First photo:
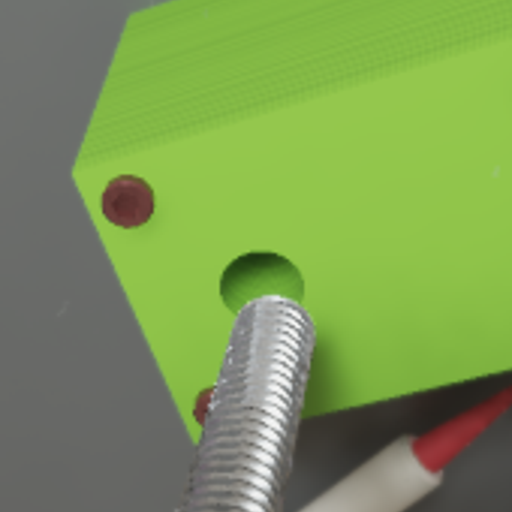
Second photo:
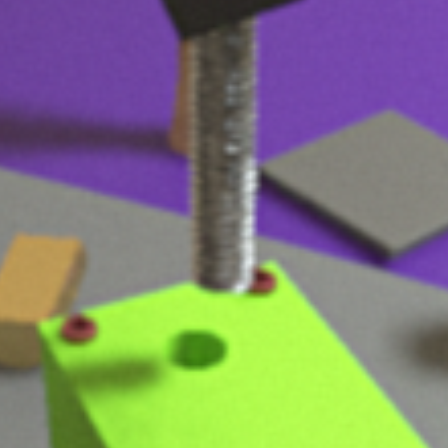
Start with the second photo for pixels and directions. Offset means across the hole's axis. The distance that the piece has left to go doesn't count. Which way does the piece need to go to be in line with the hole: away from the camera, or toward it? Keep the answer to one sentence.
It needs to go away from the camera.

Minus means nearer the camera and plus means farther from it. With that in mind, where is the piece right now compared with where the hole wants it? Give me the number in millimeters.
-1.7 mm

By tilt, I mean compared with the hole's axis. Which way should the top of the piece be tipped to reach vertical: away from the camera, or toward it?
toward

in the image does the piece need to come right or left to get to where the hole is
left
